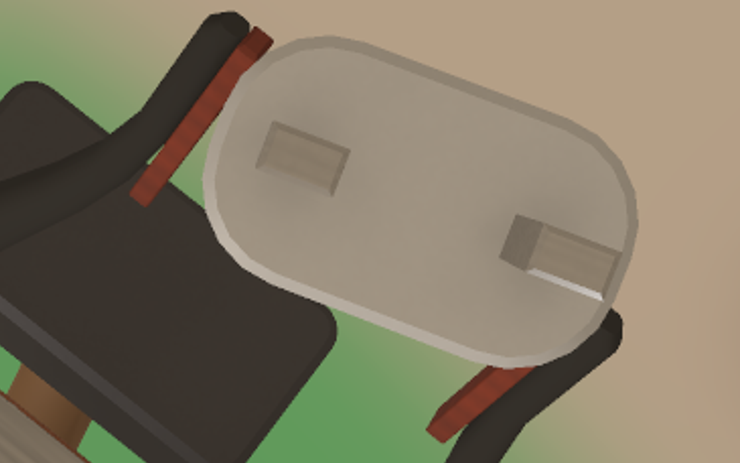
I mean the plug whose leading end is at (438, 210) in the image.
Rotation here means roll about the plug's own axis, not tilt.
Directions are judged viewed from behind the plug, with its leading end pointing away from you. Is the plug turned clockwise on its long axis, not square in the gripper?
yes
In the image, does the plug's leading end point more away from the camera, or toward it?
toward
